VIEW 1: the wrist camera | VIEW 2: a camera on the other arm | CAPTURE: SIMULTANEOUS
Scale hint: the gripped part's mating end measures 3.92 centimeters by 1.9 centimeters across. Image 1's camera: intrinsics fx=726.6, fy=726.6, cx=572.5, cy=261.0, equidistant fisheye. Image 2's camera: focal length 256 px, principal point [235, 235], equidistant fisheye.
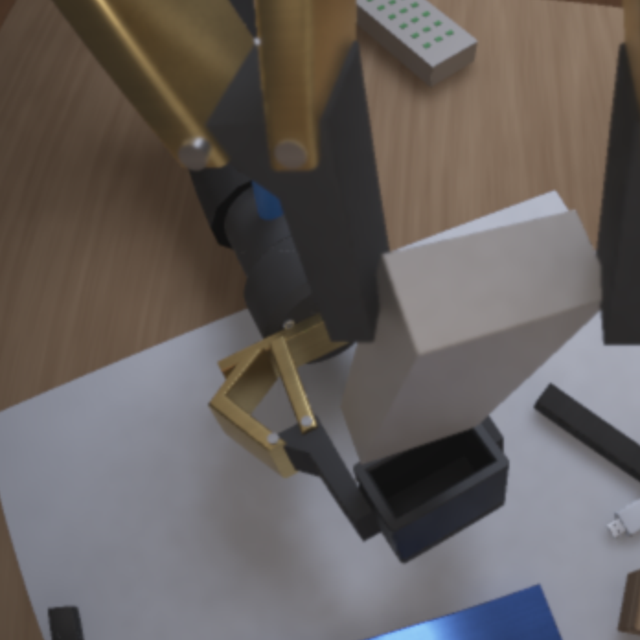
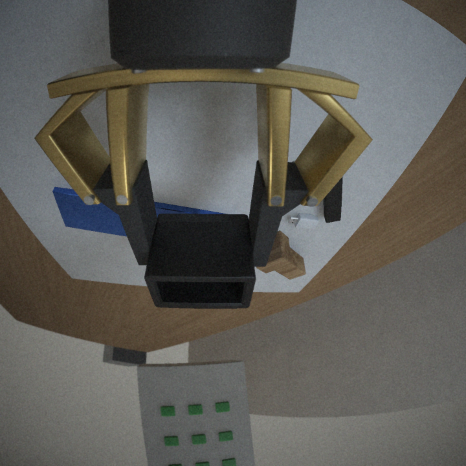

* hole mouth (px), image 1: [430, 465]
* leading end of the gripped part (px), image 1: [409, 417]
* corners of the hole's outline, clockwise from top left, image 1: [368, 470], [463, 418], [493, 460], [396, 515]
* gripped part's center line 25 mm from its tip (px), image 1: [422, 397]
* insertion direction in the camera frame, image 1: [-0.12, 0.64, 0.76]
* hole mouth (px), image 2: [200, 294]
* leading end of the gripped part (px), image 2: [189, 363]
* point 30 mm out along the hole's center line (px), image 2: [199, 355]
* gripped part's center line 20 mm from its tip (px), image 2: [193, 411]
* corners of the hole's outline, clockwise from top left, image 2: [155, 282], [244, 283], [241, 304], [162, 303]
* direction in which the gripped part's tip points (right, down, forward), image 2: [-0.10, -0.90, 0.42]
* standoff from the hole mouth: 35 mm
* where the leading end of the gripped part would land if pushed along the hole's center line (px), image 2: [192, 290]
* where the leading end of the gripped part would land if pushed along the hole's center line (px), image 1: [416, 461]
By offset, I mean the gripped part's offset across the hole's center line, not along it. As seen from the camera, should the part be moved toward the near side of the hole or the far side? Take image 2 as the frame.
far
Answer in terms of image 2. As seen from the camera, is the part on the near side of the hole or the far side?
near
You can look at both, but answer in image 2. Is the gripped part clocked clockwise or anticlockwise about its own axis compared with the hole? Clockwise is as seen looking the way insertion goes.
clockwise
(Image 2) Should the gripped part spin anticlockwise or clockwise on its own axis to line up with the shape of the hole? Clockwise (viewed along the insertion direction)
anticlockwise
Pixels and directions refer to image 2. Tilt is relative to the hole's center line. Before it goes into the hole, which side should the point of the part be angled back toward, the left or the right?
It should be angled back toward the right.
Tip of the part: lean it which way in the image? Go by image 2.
Right
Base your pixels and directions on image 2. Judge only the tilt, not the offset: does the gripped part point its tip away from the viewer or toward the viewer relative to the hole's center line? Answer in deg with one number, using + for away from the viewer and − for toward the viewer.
-18
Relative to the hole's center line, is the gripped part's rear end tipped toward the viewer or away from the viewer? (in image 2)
away
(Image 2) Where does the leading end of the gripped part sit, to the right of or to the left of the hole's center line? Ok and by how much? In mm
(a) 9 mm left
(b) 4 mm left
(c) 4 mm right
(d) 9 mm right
b
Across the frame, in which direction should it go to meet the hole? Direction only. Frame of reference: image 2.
right
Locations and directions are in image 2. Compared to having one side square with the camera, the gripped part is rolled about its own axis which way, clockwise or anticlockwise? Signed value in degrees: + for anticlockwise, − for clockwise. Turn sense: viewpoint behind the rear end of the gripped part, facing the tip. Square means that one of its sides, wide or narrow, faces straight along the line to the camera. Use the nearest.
-4
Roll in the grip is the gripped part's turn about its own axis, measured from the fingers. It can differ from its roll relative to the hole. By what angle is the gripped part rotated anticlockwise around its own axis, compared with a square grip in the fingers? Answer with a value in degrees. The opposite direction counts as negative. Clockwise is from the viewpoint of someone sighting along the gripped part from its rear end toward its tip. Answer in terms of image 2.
24
